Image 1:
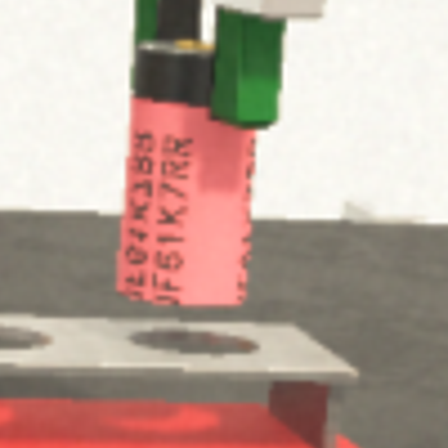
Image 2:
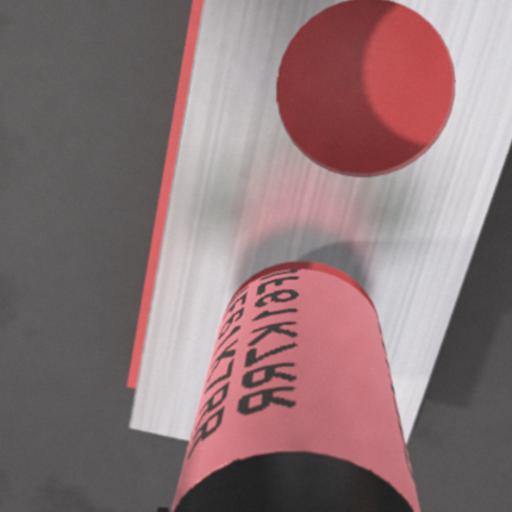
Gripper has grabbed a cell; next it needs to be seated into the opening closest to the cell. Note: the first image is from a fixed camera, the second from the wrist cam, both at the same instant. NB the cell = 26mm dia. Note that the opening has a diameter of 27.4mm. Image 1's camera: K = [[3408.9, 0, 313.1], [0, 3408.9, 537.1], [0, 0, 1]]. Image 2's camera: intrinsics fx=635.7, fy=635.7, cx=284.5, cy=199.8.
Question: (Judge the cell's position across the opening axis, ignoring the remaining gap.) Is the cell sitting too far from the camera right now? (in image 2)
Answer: No

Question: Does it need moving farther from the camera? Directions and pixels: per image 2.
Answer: Yes.

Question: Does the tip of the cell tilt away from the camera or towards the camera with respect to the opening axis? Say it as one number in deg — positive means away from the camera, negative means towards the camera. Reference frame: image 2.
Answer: -1

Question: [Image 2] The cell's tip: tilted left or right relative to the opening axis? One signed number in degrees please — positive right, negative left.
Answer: -1

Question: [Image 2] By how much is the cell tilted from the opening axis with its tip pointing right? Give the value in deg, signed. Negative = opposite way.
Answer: -1

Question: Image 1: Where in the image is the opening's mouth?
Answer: [194, 342]

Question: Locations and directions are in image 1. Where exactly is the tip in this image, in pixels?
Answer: [180, 295]

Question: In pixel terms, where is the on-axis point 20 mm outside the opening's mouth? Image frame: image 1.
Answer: [201, 245]

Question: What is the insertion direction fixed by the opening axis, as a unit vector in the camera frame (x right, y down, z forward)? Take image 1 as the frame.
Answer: [-0.08, 0.97, 0.23]

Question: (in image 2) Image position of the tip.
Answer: [300, 343]

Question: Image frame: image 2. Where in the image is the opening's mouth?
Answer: [301, 333]

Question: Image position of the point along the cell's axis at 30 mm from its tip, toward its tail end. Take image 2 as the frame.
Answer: [296, 484]

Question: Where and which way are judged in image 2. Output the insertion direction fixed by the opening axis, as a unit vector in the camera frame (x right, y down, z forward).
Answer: [0.04, -0.31, 0.95]

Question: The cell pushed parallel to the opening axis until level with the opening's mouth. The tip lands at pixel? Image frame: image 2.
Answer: [301, 313]

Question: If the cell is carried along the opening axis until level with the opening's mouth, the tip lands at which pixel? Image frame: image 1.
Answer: [177, 342]
